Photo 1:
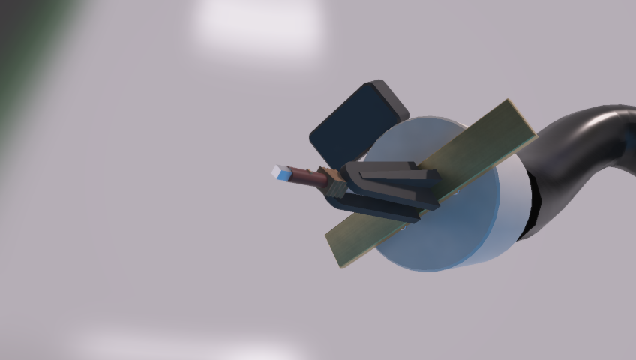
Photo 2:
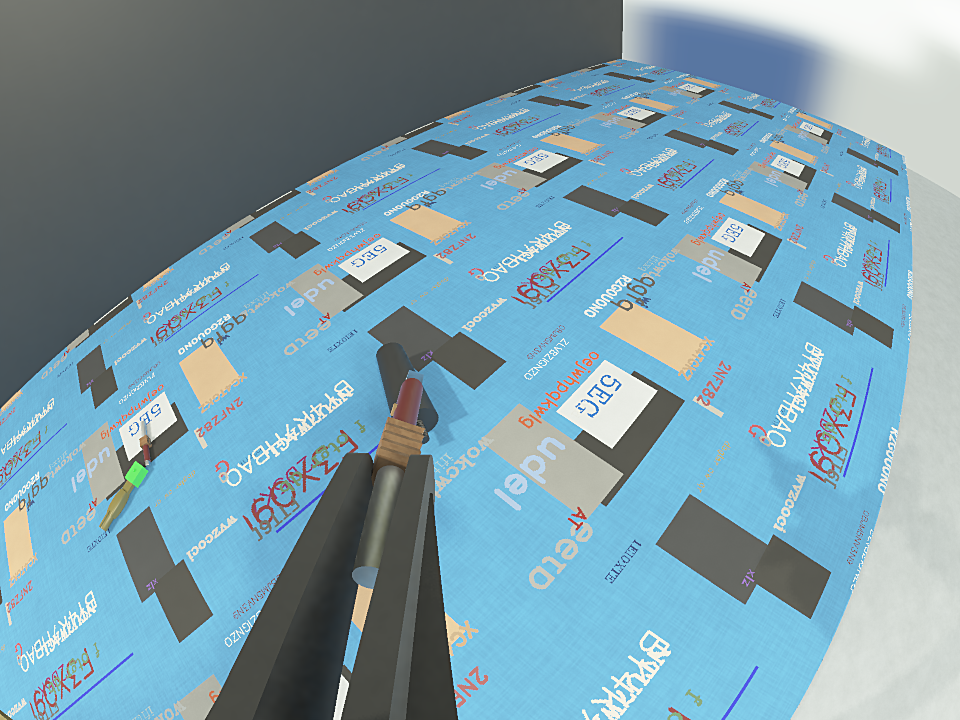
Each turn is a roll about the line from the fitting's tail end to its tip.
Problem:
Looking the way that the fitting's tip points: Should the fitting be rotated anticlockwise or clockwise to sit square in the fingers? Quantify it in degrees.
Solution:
anticlockwise, 21°

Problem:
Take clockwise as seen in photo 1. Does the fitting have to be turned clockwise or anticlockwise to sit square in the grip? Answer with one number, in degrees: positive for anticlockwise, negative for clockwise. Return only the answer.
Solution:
-21
